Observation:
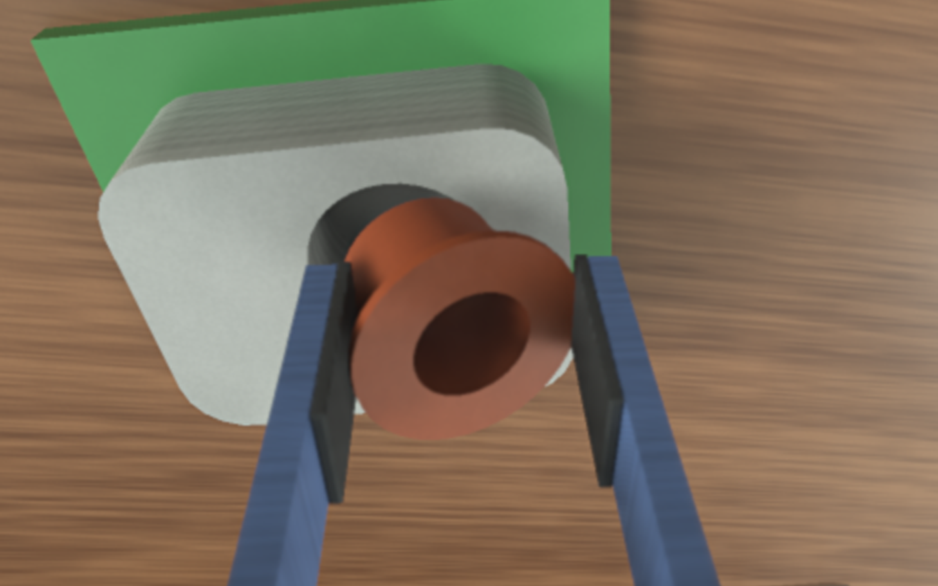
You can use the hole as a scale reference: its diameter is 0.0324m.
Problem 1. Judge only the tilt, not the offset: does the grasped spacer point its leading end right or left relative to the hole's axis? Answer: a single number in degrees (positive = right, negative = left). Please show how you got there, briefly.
Leading end at [421, 270]
20 mm back along its center line: [469, 339]
If it were straight, that would be at [418, 349]
The difference has a component of 50.5 px right
At about 6.77 px/mm, that's 50.5 / 6.77 = 7.5 mm
Its back end leans asin(7.5 / 20) = 22° that way, so its leading end points left
=> -22
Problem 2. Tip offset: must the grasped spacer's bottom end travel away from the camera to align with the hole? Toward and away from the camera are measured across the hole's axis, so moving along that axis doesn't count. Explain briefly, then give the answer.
Leading end at [421, 270], hole at [401, 263]
Gap along the axis ≈ 6.9 mm
Pushed straight in, it lands at [422, 247]
Its miss has a component of 17.5 px towards the camera
Scale that way ≈ 4.68 px/mm
Offset = 17.5 / 4.68 = 3.7 mm
=> yes
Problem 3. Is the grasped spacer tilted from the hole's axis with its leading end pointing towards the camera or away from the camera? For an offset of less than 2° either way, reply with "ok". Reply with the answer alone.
away
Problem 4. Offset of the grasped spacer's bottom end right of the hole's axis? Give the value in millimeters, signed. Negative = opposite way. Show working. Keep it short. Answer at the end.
Leading end at [421, 270], hole at [401, 263]
Gap along the axis ≈ 6.9 mm
Pushed straight in, it lands at [422, 247]
Its miss has a component of 20.0 px right
Scale that way ≈ 5.76 px/mm
Offset = 20.0 / 5.76 = 3.5 mm
=> 3.5
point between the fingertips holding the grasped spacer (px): [465, 299]
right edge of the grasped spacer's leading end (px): [494, 259]
